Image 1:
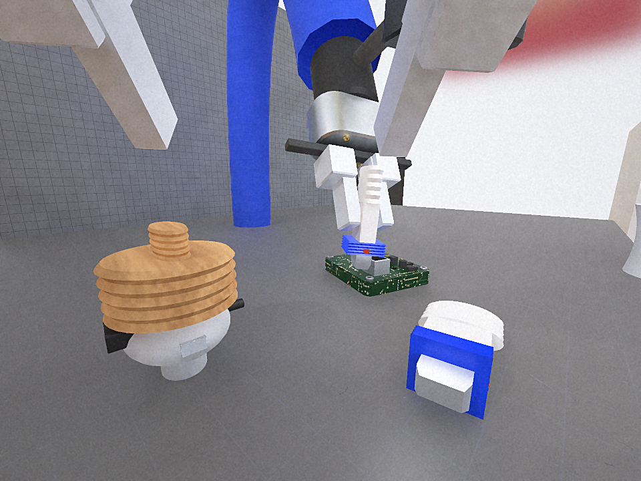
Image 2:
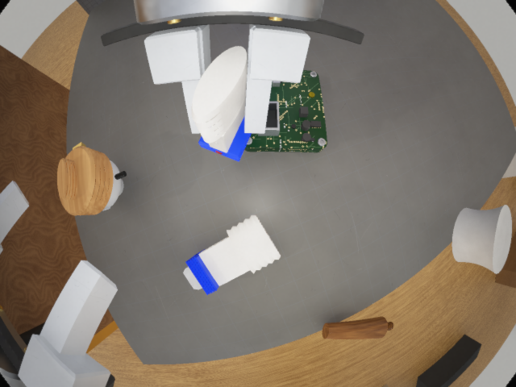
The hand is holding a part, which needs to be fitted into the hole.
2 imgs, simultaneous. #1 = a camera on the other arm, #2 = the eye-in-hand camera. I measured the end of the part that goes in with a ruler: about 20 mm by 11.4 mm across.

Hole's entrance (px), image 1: (373, 256)
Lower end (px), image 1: (359, 266)
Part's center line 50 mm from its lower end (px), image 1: (367, 201)
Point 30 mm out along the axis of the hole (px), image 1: (375, 223)
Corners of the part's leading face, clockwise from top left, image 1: (352, 263), (363, 264), (367, 269), (355, 268)
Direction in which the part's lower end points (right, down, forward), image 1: [-0.09, 0.98, 0.17]
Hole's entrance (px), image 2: (268, 114)
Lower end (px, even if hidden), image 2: (229, 139)
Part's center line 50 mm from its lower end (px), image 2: (224, 106)
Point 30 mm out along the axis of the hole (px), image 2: (270, 93)
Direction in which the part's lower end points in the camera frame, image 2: [-0.09, 0.07, 0.99]
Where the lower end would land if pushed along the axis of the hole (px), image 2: (229, 140)
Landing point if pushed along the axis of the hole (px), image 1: (359, 267)
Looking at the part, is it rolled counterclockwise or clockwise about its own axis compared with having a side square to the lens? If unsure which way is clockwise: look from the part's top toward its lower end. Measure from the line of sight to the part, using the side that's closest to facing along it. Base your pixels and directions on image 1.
Counterclockwise
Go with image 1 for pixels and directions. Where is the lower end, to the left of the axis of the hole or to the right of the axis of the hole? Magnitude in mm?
Left, 11.2 mm
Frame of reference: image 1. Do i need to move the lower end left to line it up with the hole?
No
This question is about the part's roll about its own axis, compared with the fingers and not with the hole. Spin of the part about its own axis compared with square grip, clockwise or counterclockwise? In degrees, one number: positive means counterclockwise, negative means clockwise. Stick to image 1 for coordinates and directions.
-22
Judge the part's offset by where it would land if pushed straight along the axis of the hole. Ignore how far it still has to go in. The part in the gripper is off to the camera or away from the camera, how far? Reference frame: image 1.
To the camera, 33.1 mm.
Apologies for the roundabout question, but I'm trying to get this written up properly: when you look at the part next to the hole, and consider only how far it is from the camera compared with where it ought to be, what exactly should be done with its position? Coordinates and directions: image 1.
Move it farther from the camera
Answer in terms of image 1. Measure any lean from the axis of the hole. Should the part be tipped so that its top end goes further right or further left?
left
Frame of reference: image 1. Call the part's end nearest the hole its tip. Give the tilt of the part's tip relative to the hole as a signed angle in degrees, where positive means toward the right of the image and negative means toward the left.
-5°
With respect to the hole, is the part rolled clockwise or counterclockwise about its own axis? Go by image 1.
Clockwise
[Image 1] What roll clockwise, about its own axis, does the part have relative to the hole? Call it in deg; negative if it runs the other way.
22
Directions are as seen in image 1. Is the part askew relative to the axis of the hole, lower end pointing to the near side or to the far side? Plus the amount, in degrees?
Near side, 4°
